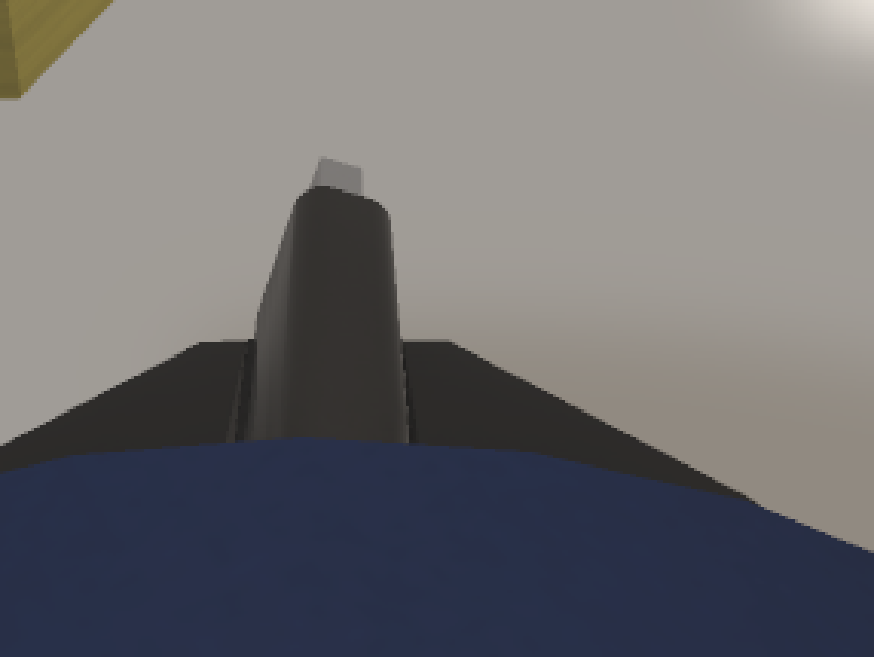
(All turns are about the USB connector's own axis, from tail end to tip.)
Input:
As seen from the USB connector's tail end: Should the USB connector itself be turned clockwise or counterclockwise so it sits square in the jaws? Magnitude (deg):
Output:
counterclockwise, 18°
